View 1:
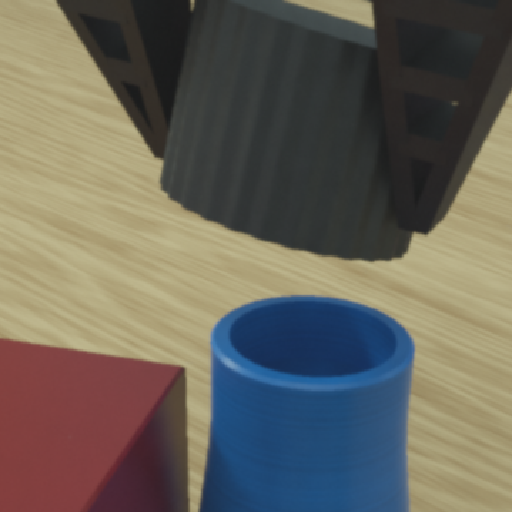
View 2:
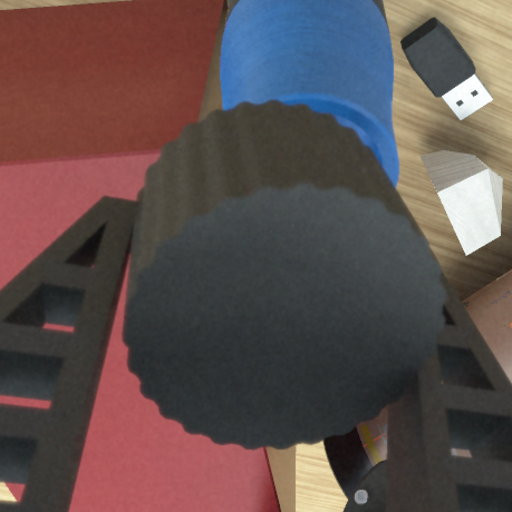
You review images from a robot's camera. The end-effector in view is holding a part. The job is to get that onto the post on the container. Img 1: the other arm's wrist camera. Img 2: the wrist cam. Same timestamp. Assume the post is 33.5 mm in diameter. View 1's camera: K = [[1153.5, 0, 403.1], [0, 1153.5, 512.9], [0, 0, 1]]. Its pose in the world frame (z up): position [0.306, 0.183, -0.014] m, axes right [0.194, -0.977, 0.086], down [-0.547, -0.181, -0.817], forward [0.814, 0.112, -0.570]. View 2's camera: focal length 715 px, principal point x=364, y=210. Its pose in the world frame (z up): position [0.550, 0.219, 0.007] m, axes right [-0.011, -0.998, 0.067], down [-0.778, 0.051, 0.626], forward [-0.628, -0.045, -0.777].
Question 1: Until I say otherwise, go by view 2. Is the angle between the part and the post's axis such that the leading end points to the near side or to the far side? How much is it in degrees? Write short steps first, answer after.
Leading end at x=267, y=220
20 mm back along its center line: x=283, y=289
If it were straight, that would be at x=261, y=312
The difference has a component of 20.1 px to the near side
At about 5.13 px/mm, that's 20.1 / 5.13 = 3.9 mm
Its rear end leans asin(3.9 / 20) = 11° that way, so its leading end points to the far side
Answer: 11° to the far side
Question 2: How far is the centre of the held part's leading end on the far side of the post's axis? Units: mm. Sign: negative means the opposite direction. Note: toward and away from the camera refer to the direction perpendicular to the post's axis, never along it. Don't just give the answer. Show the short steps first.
View 2: leading end at x=267, y=220, post at x=308, y=175
View 1: leading end at x=286, y=215, post at x=313, y=336
Let g be the gap along the axis, d the offset away from view 2's camera, and s the offset to the right in view 2
s ≈ -6.9 mm
In view 2 it looks 7.1 mm out along the axis: 0.59 g + 0.81 d + 0.04 s = 7.1
In view 1 it looks 18.8 mm out along the axis: 0.9 g - 0.42 d - 0.15 s = 18.8
Solving: g = 17.9 mm, d = -3.9 mm
Answer: -3.9
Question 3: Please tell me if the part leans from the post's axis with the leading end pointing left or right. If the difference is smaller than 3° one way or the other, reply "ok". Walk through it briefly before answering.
Leading end at x=267, y=220
20 mm back along its center line: x=283, y=289
If it were straight, that would be at x=261, y=312
The difference has a component of 21.6 px right
At about 7.4 px/mm, that's 21.6 / 7.4 = 2.9 mm
Its rear end leans asin(2.9 / 20) = 8° that way, so its leading end points left
Answer: left
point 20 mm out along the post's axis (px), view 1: x=319, y=219
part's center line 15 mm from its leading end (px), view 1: x=309, y=120
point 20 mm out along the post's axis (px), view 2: x=309, y=248
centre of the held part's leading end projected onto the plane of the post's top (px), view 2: x=271, y=156
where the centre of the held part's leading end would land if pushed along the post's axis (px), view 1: x=283, y=318
